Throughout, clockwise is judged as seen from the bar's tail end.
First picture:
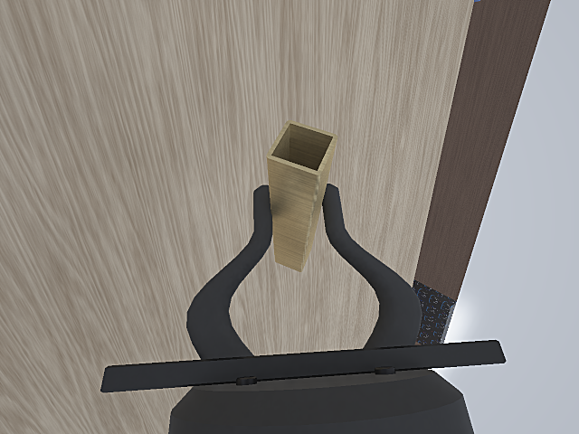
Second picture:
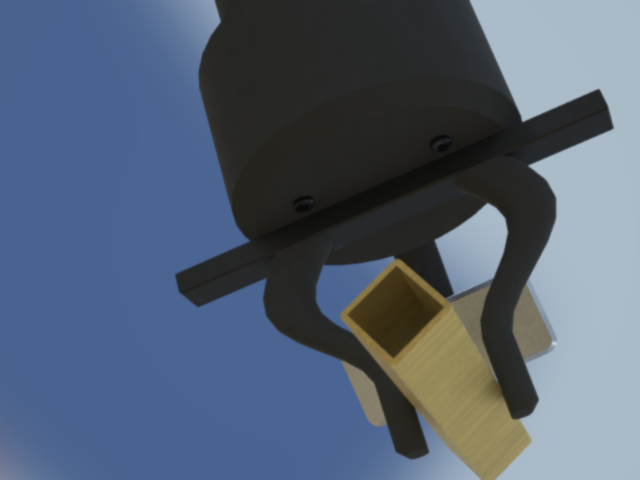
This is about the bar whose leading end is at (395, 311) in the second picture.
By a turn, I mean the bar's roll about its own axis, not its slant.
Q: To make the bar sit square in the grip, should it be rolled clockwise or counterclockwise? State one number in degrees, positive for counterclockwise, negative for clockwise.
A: 26
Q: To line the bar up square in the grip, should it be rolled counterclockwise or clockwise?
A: Counterclockwise
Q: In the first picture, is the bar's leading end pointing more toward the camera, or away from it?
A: Away
